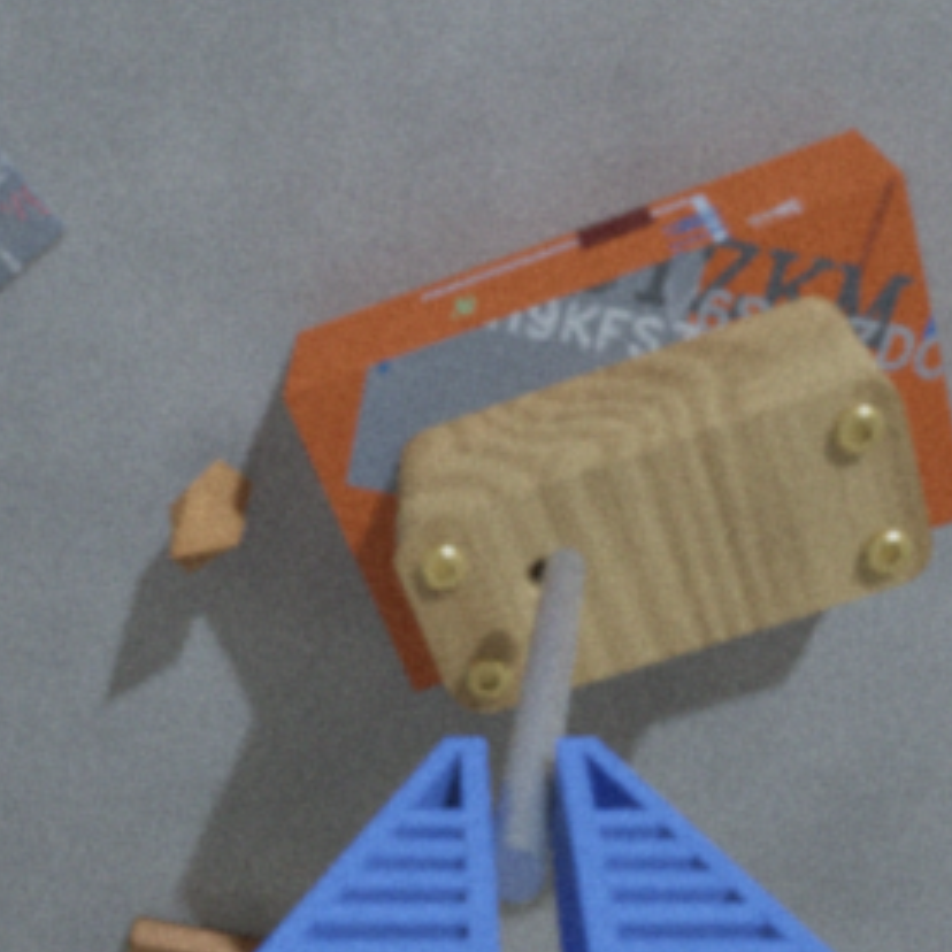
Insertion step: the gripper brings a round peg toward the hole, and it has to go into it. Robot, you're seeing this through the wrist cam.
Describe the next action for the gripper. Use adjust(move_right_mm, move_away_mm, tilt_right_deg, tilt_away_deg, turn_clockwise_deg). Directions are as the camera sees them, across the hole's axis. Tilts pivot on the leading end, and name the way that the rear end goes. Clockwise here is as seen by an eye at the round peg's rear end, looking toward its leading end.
adjust(-2.3, 5.9, 6, 9, 0)
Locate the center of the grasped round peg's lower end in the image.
(565, 567)
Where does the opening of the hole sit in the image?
(546, 578)
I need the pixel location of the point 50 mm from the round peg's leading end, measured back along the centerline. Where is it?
(533, 760)
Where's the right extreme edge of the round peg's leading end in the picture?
(584, 564)
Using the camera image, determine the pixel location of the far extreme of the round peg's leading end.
(567, 586)
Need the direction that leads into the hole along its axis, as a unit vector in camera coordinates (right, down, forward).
[0.00, -0.53, 0.85]
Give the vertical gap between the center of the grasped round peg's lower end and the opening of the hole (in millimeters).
9 mm
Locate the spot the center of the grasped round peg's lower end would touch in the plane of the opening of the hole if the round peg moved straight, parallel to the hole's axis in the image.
(559, 531)
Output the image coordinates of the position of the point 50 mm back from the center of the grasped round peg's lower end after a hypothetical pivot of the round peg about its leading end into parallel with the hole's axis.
(607, 832)
